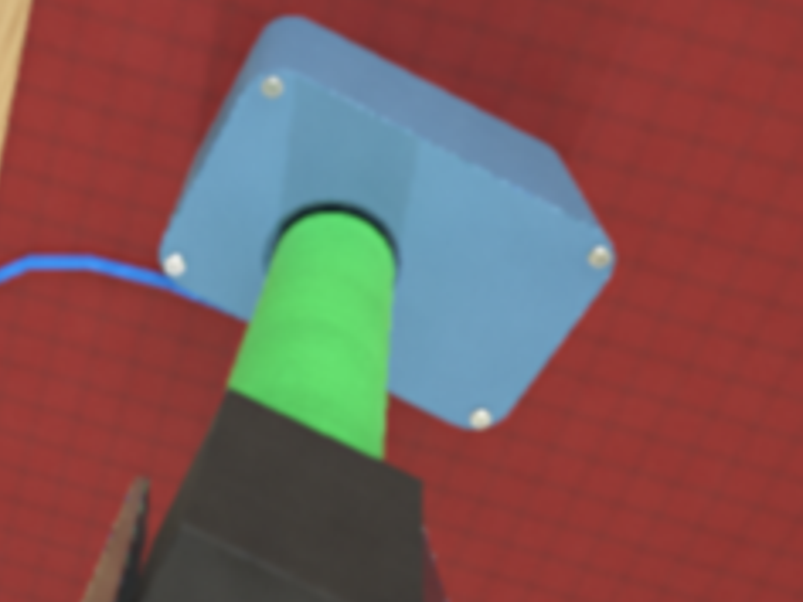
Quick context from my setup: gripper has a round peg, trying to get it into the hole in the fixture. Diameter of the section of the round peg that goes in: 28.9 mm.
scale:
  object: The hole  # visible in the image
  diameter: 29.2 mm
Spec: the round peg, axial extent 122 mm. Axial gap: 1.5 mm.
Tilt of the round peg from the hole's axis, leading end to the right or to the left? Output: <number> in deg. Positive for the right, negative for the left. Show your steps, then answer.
Leading end at (333, 270)
50 mm back along its center line: (310, 376)
If it were straight, that would be at (331, 388)
The difference has a component of 20.6 px to the left
At about 5.23 px/mm, that's 20.6 / 5.23 = 3.9 mm
Its back end leans asin(3.9 / 50) = 4° that way, so its leading end points to the right
Final answer: 4
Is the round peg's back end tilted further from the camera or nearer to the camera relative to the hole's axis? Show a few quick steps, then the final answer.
If it were straight, the round peg would be seen about 27° from end-on
It's seen about 24° from end-on
Its back end leans 27 - 24 = 3° nearer to the camera, so its leading end points further from the camera
Final answer: nearer
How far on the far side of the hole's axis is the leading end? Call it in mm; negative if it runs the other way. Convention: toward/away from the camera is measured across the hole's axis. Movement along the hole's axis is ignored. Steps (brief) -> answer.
Leading end at (333, 270), hole at (331, 263)
Gap along the axis ≈ 1.5 mm
Pushed straight in, it lands at (333, 267)
Its miss has a component of 4.0 px further from the camera
Scale that way ≈ 3.74 px/mm
Offset = 4.0 / 3.74 = 1.1 mm
Final answer: 1.1
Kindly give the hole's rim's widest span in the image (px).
122 px
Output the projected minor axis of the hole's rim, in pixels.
108 px
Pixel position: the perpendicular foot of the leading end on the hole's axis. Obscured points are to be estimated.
(331, 266)
